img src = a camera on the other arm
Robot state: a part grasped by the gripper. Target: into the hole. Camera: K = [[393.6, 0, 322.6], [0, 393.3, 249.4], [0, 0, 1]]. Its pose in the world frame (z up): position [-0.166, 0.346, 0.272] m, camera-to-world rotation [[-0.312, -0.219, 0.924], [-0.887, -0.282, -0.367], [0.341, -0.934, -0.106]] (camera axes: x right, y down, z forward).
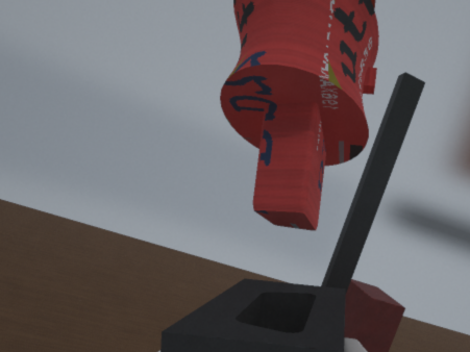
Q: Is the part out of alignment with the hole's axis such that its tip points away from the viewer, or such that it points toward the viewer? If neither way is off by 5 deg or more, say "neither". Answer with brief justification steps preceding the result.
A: Tip at (288, 221)
30 mm back along its center line: (303, 93)
If it were straight, that would be at (299, 85)
The difference has a component of 6.0 px away from the viewer
At about 1.32 px/mm, that's 6.0 / 1.32 = 4.5 mm
Its back end leans asin(4.5 / 30) = 9° that way, so its tip points toward the viewer
Answer: Toward
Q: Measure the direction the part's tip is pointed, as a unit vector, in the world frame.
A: [-0.23, -0.16, -0.96]
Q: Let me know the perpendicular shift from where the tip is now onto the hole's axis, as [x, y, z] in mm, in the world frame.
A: [-0.3, 0.2, 0.0]
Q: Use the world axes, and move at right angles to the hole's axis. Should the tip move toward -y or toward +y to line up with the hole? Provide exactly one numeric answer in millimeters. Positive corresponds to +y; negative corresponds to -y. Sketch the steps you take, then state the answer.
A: Move to the right ≈ -0.1 mm, along [-0.24, -0.94, 0.25]
Move away from the viewer ≈ -0.4 mm, along [0.97, -0.26, -0.03]
y: -0.1 × -0.94 + -0.4 × -0.26 = 0.2 mm
Answer: 0.2
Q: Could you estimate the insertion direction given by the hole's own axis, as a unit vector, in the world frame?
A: [-0.10, -0.24, -0.97]
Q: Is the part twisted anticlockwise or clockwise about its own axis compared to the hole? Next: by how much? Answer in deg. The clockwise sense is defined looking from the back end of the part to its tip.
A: Clockwise, 1 deg
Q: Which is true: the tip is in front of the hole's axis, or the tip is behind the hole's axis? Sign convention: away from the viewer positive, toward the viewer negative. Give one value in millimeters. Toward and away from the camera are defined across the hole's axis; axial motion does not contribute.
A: 0.4
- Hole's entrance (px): (280, 307)
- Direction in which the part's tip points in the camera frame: [-0.11, 0.99, -0.06]
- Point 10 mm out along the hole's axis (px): (283, 264)
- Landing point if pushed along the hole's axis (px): (281, 306)
